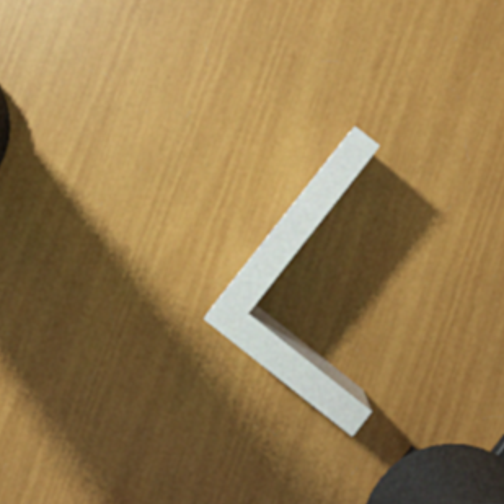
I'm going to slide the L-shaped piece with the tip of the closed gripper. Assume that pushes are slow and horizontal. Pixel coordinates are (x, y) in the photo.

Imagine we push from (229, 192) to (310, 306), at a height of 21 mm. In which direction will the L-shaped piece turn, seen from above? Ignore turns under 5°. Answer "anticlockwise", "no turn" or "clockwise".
no turn
